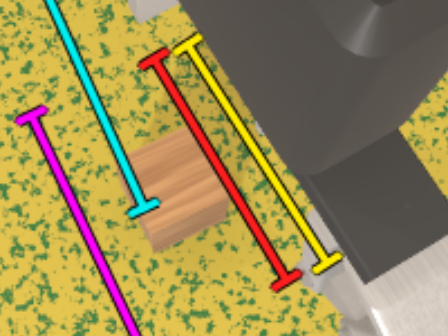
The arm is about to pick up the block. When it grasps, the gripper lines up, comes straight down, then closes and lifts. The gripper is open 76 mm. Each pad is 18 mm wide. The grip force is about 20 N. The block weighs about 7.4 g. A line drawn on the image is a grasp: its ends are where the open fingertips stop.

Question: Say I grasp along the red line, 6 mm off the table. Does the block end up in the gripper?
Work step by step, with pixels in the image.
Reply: Open fingertips: (154, 58) and (286, 280)
Way in: clear.
The fingers overlap it by 18 mm from their tips.
Width at the pads: 21 mm
Once gripped, the pads press on it head-on.
Weight: about 7.4 g
Center of mass: (172, 191), 10 mm horizontally from the middle of where it's gripped
The pads can hold that.
Answer: Yes
